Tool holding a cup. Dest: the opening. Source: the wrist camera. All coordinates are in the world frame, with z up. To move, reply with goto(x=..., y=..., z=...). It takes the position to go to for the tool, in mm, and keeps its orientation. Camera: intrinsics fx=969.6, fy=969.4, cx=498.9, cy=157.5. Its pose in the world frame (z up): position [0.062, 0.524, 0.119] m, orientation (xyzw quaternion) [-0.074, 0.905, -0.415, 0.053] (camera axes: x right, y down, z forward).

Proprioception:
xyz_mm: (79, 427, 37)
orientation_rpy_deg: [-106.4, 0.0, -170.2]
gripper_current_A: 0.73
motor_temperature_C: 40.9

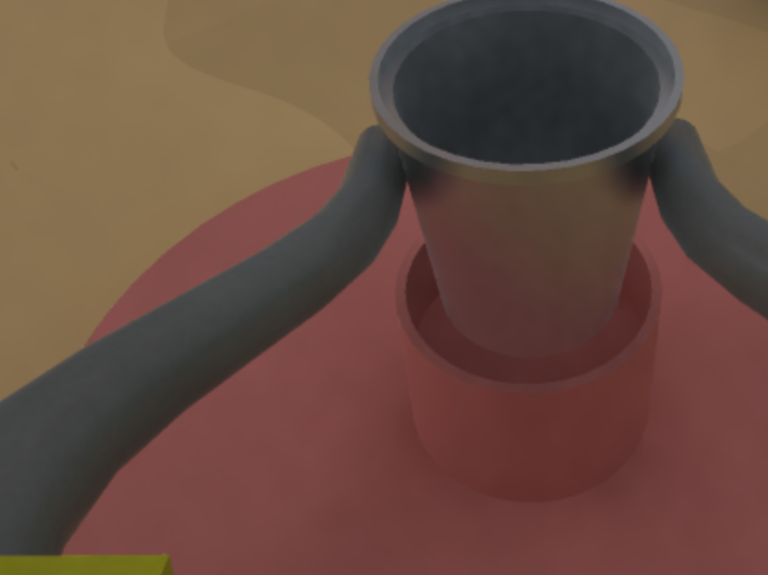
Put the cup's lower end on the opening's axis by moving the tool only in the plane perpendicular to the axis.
goto(x=81, y=417, z=37)
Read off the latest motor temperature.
40.9 C
